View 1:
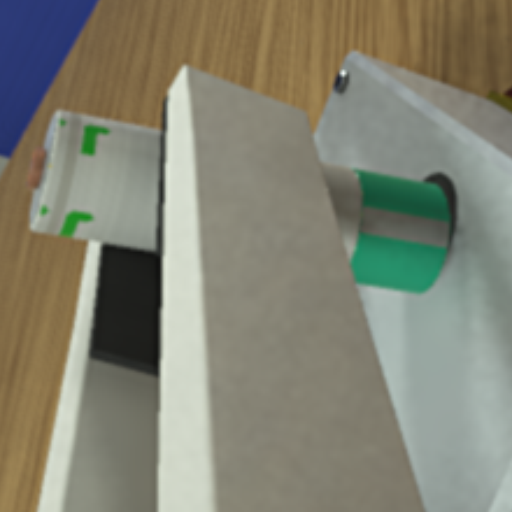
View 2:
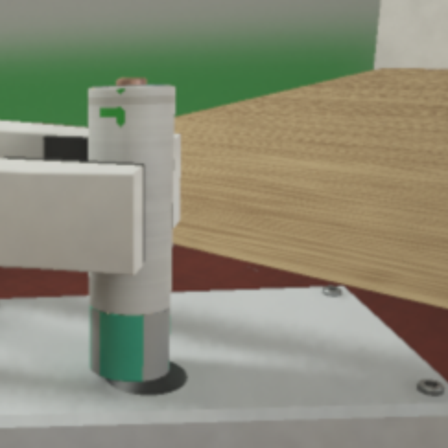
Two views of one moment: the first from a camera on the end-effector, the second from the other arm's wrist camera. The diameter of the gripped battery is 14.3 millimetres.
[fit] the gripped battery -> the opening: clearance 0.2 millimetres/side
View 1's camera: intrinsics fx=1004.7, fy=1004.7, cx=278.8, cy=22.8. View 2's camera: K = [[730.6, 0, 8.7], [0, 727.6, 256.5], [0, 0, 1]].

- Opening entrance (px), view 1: [426, 225]
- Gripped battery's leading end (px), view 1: [426, 238]
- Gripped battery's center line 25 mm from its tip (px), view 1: [244, 205]
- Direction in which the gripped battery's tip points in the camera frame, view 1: [0.94, 0.22, 0.26]
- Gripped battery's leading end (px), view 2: [128, 368]
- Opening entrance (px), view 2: [145, 375]
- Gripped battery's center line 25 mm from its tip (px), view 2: [130, 233]
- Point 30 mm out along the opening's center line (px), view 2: [146, 215]
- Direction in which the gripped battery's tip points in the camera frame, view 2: [0.03, 0.98, 0.21]
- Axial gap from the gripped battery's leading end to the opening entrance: 1 mm
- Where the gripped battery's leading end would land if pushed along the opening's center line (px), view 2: [128, 373]
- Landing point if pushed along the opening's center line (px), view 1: [432, 240]
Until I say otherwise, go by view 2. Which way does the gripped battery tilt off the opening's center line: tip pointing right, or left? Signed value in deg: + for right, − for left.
-1
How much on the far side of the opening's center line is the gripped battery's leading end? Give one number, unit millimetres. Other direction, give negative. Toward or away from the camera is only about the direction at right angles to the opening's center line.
1
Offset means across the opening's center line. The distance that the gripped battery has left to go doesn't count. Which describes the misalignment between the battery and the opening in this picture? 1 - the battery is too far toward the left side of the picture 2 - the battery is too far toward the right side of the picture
1
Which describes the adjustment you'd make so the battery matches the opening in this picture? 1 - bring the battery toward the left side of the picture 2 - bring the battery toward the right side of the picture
2
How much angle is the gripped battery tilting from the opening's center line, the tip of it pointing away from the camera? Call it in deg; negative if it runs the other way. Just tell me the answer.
-7
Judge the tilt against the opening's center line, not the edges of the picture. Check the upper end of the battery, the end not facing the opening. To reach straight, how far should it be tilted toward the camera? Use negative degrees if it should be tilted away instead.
7°
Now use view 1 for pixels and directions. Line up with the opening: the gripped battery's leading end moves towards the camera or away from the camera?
Away
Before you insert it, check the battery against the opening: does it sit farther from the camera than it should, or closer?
Closer
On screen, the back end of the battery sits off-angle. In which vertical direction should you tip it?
Up
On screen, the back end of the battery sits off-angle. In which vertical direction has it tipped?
Down
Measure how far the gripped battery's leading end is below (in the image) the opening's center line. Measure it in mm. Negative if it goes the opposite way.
2
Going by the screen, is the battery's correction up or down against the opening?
The correction is up on the screen.
